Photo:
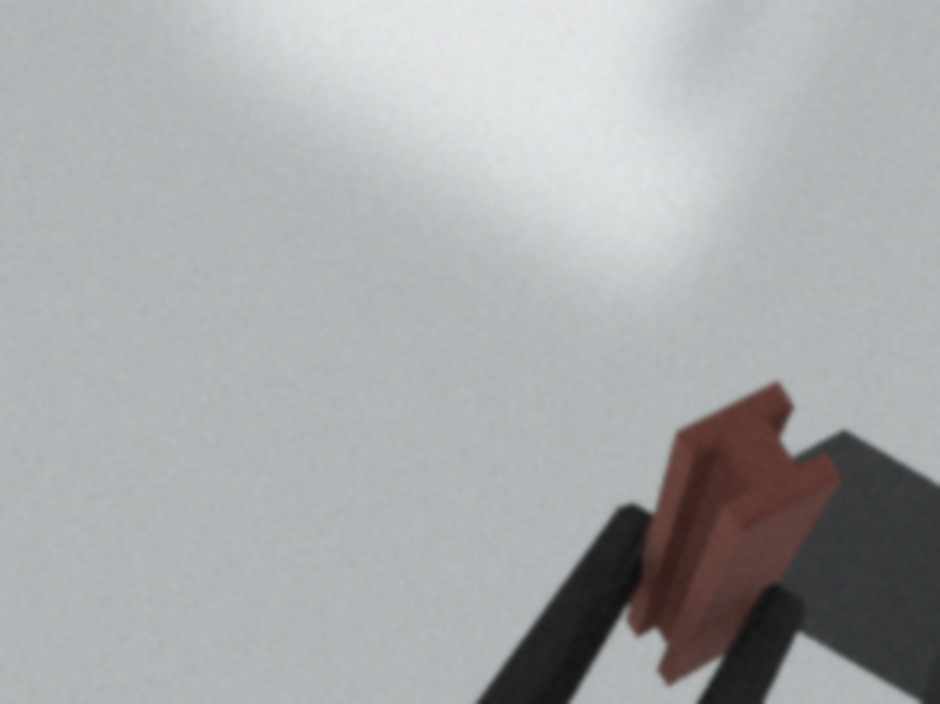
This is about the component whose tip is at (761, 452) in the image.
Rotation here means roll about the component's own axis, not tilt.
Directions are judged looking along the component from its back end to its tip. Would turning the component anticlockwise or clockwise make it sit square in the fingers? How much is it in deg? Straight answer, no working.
clockwise, 26 deg

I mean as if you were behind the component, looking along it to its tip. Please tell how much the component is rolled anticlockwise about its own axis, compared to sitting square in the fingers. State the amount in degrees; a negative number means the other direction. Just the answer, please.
26

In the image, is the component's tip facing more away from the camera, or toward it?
toward
